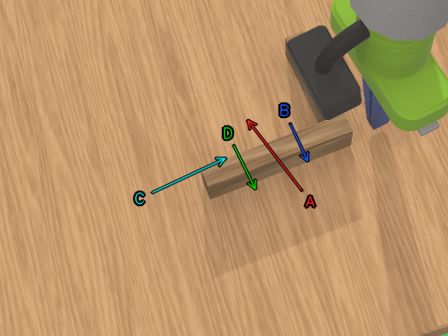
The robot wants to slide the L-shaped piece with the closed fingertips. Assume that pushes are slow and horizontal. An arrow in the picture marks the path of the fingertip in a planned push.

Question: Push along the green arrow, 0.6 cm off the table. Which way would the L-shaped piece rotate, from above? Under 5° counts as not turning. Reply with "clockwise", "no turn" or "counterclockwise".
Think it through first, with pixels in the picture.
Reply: The push goes from (233, 145) to (255, 188).
In the picture, it goes mostly down.
The center of mass is at (292, 126).
The push's line passes left of the center of mass.
Pushing down, left of the center of mass, turns it counterclockwise.
Answer: counterclockwise
